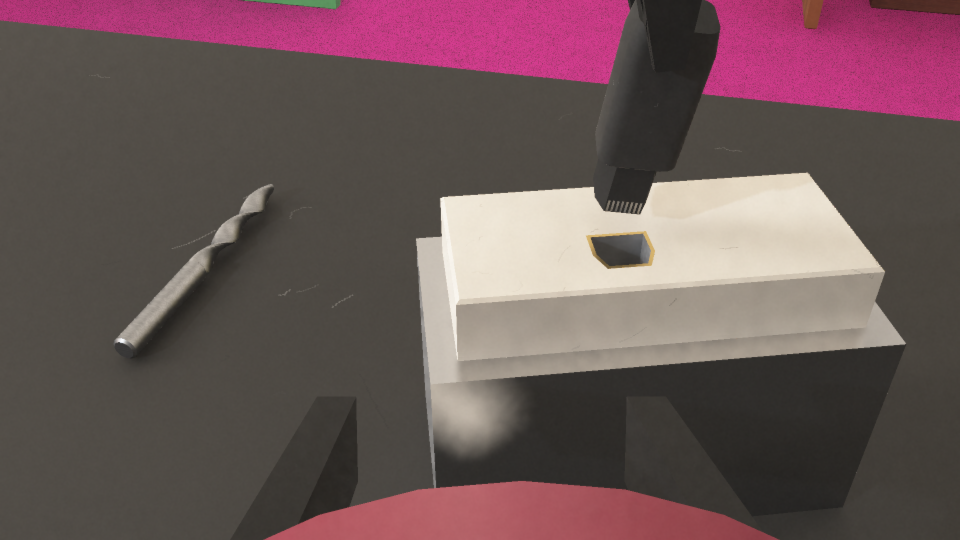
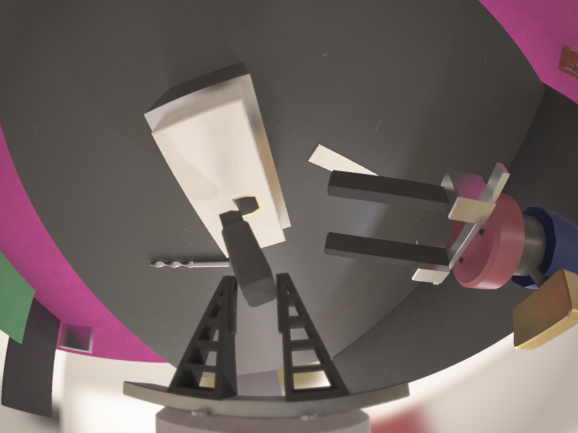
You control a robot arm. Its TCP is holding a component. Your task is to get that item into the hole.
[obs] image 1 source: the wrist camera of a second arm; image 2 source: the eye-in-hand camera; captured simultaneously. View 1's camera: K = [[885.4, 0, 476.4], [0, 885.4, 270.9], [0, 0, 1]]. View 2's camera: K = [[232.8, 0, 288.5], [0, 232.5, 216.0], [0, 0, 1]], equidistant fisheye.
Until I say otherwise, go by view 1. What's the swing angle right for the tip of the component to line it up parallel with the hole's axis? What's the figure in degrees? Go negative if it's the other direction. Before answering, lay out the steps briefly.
Tip at (619, 197)
30 mm back along its center line: (650, 99)
If it were straight, that would be at (631, 85)
The difference has a component of 20.0 px right
At about 4.52 px/mm, that's 20.0 / 4.52 = 4.4 mm
Its tail end leans asin(4.4 / 30) = 8° that way, so its tip points left
Answer: 8
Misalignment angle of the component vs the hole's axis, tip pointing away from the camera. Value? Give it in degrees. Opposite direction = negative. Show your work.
If it were straight, the component would be seen about 58° from end-on
It's seen about 48° from end-on
Its tail end leans 58 - 48 = 10° towards the camera, so its tip points away from the camera
Answer: 10
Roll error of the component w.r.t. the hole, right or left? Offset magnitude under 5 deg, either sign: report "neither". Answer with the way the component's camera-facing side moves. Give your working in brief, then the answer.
Across its tip, its midline runs from (594, 194) to (645, 199)
Matched to the hole, that would run from (594, 196) to (644, 197)
So it's rolled about 7° left
Answer: Left
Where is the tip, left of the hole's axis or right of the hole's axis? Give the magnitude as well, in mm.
Left, 2.1 mm
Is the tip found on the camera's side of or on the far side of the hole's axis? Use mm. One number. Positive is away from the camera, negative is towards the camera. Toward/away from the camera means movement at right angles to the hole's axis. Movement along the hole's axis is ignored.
9.9
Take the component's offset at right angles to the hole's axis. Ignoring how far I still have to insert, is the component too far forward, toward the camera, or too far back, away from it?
It's too far back.
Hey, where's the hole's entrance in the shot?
(622, 249)
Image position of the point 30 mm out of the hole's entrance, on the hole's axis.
(635, 141)
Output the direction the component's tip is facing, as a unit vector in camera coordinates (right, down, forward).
[-0.11, 0.66, 0.75]
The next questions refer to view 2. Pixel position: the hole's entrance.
(247, 205)
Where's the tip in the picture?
(231, 219)
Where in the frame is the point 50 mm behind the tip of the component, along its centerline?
(259, 289)
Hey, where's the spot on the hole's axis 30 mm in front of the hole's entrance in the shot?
(253, 245)
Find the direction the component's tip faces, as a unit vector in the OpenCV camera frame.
[-0.40, -0.55, 0.74]
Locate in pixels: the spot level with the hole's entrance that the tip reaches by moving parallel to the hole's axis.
(230, 209)
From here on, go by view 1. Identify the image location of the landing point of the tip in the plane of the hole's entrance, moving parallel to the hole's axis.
(616, 226)
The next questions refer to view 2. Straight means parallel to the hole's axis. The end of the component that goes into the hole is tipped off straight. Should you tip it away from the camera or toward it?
toward
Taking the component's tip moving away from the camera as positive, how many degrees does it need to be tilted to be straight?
-8°
